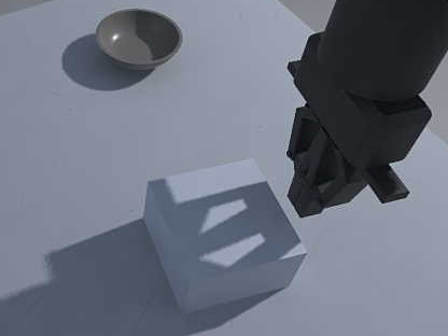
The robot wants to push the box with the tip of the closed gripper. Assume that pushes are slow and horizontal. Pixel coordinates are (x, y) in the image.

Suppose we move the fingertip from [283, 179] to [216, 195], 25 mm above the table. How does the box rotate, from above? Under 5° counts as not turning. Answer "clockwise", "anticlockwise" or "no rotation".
anticlockwise
